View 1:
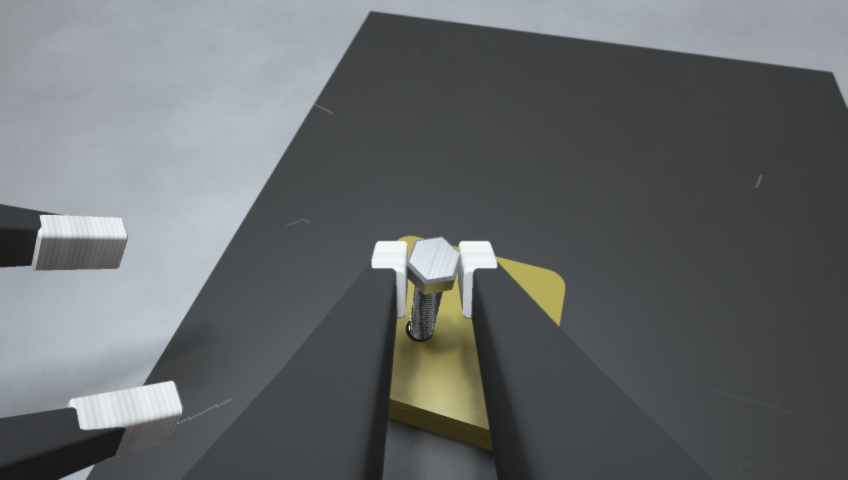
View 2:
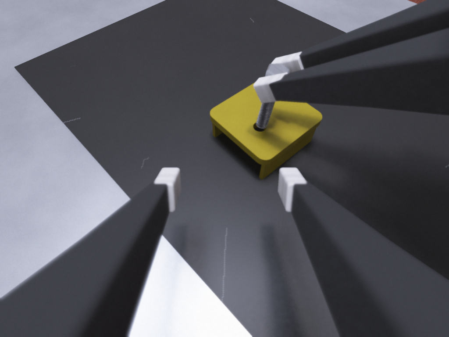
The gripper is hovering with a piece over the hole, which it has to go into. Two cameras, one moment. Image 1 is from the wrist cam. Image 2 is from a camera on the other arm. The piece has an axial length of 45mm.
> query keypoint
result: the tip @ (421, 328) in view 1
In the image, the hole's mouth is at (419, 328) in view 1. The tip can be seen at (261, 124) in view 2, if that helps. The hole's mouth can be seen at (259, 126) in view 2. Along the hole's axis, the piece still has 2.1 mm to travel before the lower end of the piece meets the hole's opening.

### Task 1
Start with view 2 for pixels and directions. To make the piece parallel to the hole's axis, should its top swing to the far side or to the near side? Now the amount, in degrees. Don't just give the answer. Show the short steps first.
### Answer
If it were straight, the piece would be seen about 43° from end-on
It's seen about 46° from end-on
Its top leans 46 - 43 = 3° to the far side, so its tip points to the near side
So: near side, 3 degrees

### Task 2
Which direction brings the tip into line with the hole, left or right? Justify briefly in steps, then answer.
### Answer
Tip at (261, 124), hole at (259, 126)
Gap along the axis ≈ 2.1 mm
Pushed straight in, it lands at (261, 126)
Its miss has a component of 1.5 px right
Scale that way ≈ 1.44 px/mm
Offset = 1.5 / 1.44 = 1.0 mm
So: left

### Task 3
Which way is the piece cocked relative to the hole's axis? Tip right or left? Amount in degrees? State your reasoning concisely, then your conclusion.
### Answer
Tip at (261, 124)
30 mm back along its center line: (272, 90)
If it were straight, that would be at (267, 90)
The difference has a component of 5.0 px right
At about 1.66 px/mm, that's 5.0 / 1.66 = 3.0 mm
Its top leans asin(3.0 / 30) = 6° that way, so its tip points left
So: left, 6 degrees
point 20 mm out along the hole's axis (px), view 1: (419, 297)
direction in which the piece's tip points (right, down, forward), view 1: [-0.08, 0.53, 0.84]
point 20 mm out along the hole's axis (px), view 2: (263, 105)
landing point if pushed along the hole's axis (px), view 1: (421, 331)

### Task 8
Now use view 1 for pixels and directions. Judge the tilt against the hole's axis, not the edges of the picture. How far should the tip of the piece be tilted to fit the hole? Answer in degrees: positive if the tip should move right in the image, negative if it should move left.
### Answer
+4°

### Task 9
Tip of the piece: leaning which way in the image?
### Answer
Left
